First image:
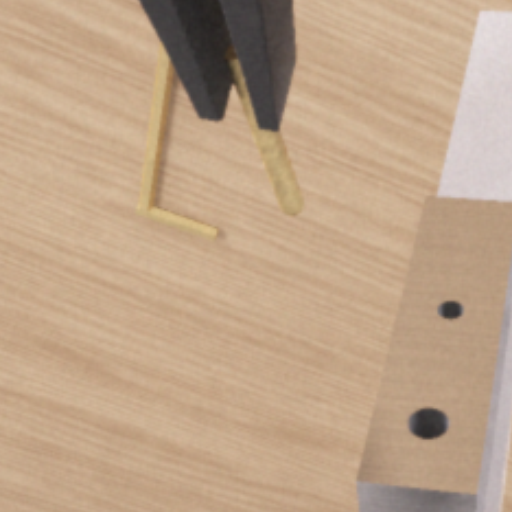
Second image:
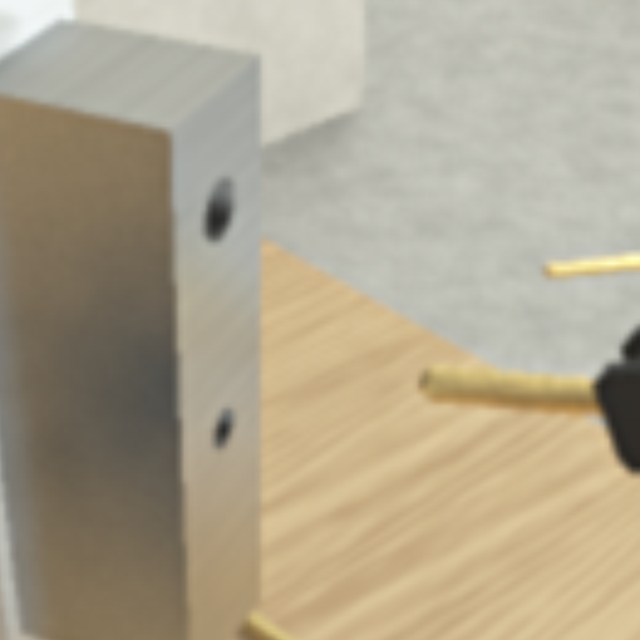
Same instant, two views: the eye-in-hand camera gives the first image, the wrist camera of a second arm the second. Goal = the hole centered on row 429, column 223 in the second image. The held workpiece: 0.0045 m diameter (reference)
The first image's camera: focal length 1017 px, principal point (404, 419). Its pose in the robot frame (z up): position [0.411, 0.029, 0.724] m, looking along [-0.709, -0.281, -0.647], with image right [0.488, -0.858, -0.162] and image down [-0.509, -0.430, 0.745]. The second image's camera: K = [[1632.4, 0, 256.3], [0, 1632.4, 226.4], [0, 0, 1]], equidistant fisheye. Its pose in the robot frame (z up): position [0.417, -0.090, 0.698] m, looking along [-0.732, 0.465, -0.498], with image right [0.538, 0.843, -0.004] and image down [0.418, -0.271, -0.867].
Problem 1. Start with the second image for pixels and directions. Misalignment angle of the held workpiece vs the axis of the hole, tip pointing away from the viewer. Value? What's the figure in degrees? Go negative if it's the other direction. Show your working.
If it were straight, the held workpiece would be seen about 75° from end-on
It's seen about 78° from end-on
Its rear end leans 78 - 75 = 3° away from the viewer, so its tip points toward the viewer
Final answer: -3

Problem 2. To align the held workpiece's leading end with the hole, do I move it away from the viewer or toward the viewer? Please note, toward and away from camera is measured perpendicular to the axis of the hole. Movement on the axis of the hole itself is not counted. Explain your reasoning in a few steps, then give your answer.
The second image: tip at (420, 382), hole at (223, 429)
The first image: tip at (295, 212), hole at (450, 310)
Let g be the gap along the axis, d the offset away from the second image's camera, and s the offset downward in the second image
s ≈ -10.8 mm
In the second image it looks 21.0 mm out along the axis: 0.93 g + 0.37 d + 0.01 s = 21.0
In the first image it looks -27.2 mm across the axis (right is positive): -0.69 d + 0.72 s = -27.2
Solving: g = 11.5 mm, d = 28.2 mm
Final answer: Toward

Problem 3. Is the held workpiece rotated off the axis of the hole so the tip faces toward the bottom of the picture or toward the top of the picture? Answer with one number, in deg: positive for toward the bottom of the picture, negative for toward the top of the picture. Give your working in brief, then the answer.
Tip at (420, 382)
20 mm back along its center line: (585, 397)
If it were straight, that would be at (579, 424)
The difference has a component of 27.9 px toward the top of the picture
At about 8.58 px/mm, that's 27.9 / 8.58 = 3.3 mm
Its rear end leans asin(3.3 / 20) = 9° that way, so its tip points toward the bottom of the picture
Final answer: 9

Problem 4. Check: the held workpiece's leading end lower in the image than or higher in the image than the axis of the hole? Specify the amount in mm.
Higher, 10.8 mm
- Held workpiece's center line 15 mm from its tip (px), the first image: (270, 143)
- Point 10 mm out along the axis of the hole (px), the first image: (450, 265)
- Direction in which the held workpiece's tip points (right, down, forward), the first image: [0.19, 0.59, 0.79]
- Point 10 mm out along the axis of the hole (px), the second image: (310, 454)
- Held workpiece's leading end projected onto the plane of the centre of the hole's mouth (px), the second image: (330, 359)
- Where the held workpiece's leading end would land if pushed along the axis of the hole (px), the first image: (302, 263)
